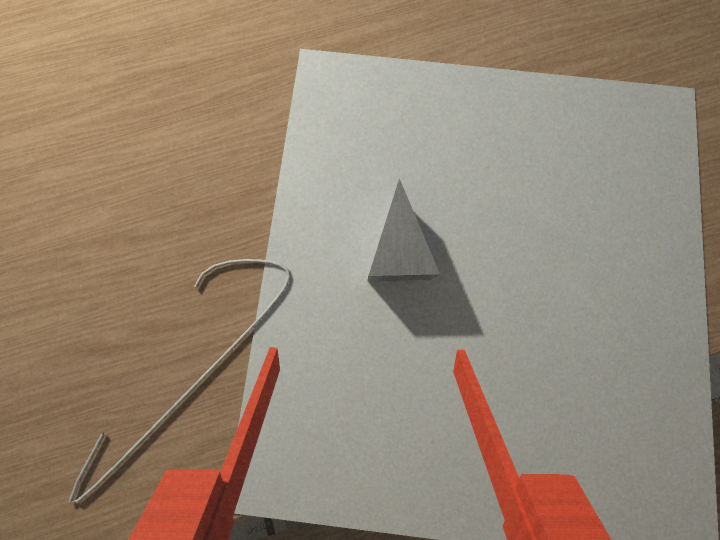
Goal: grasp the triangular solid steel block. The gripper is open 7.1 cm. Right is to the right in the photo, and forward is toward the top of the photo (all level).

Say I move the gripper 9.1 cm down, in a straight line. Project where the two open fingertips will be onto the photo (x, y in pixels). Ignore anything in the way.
(311, 343) and (416, 344)

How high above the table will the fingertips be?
4.6 cm

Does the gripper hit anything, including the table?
No
